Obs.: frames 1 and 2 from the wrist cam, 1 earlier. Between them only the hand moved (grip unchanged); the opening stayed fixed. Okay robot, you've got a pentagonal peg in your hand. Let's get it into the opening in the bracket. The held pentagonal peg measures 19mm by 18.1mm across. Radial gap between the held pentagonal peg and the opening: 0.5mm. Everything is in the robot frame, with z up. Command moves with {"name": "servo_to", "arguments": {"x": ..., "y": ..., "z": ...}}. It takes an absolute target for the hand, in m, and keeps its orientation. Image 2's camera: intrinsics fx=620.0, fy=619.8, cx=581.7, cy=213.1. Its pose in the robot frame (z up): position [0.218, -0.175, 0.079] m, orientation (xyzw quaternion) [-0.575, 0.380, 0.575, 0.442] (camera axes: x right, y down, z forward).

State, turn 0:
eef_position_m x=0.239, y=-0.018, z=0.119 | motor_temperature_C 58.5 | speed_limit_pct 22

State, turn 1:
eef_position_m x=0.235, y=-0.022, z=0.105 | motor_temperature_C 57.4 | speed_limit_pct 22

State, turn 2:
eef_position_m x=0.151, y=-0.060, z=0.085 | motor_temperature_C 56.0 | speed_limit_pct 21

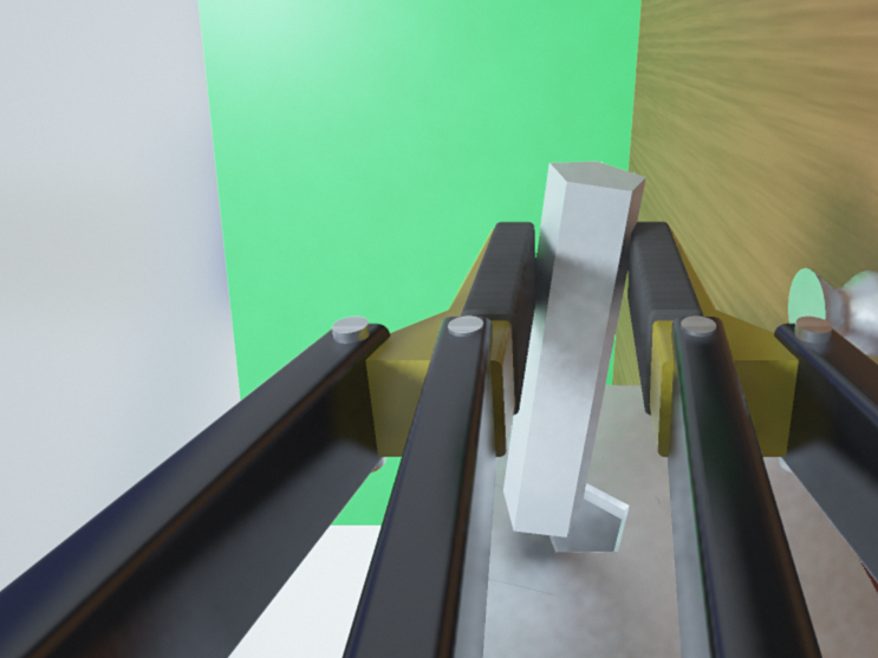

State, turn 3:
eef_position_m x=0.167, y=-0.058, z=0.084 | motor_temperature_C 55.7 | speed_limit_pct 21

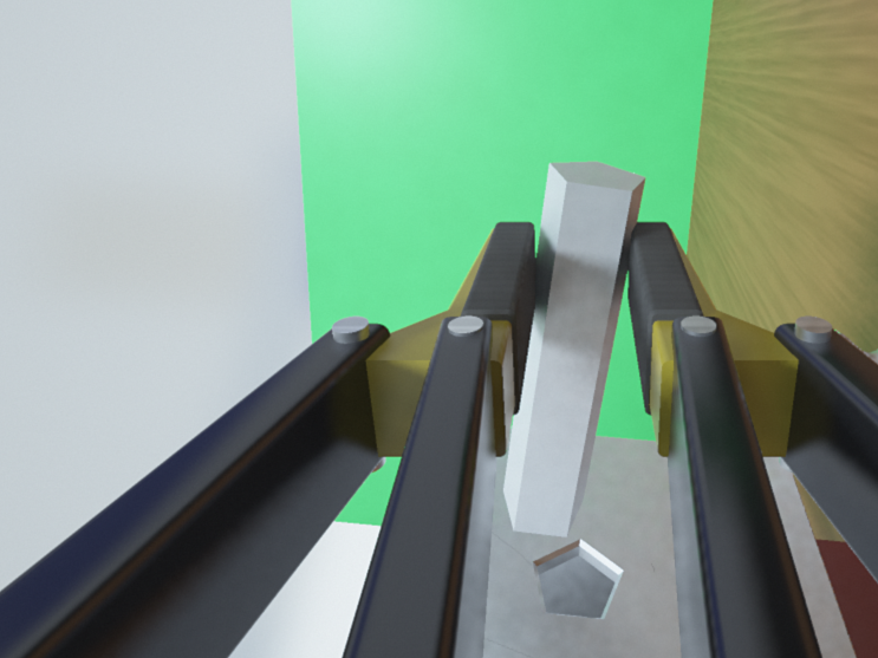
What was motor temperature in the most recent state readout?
55.7 C
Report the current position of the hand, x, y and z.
x=0.167, y=-0.058, z=0.084
